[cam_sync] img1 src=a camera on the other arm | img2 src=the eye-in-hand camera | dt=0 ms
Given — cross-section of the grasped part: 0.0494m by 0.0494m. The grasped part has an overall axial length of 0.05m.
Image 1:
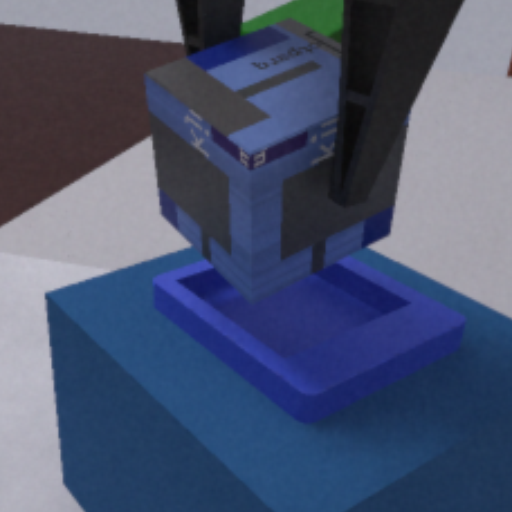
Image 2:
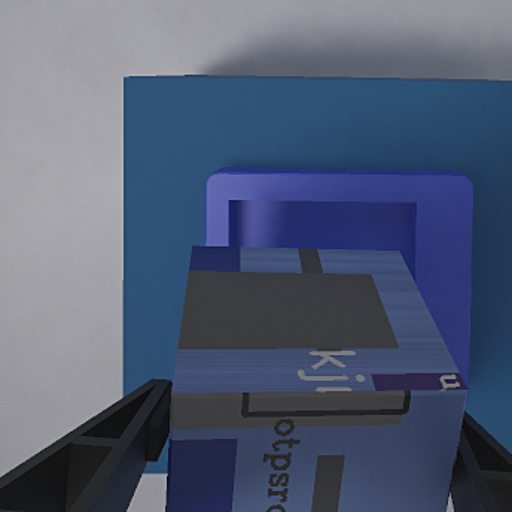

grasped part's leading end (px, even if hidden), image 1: [270, 225]
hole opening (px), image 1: [290, 291]
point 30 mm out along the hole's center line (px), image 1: [299, 204]
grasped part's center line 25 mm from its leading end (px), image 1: [271, 157]
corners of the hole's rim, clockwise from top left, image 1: [175, 280], [294, 240], [411, 303], [284, 358]
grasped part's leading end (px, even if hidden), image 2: [289, 338]
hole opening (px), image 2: [321, 294]
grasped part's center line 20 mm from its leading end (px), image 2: [296, 394]
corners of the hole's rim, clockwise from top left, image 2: [228, 199], [416, 202], [412, 387], [227, 385]
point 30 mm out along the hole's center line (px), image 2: [318, 338]
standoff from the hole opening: 21.2 mm
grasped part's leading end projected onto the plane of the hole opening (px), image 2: [294, 307]
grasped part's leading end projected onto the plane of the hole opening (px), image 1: [265, 285]

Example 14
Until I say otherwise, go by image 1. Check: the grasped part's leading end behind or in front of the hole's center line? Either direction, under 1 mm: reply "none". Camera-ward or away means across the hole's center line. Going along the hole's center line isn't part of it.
behind

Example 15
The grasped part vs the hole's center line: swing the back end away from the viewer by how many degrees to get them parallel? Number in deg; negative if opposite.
15

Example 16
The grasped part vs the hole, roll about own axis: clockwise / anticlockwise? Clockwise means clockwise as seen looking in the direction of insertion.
clockwise

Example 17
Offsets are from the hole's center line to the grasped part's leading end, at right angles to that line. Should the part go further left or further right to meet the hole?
right

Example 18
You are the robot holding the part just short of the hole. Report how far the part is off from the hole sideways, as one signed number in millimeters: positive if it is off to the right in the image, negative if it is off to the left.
-7.9 mm

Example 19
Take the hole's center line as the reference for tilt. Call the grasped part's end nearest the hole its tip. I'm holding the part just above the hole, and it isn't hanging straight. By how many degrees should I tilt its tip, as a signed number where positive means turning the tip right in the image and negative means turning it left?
-3°

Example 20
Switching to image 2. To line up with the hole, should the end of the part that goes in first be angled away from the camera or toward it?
away

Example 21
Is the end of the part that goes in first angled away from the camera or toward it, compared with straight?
toward
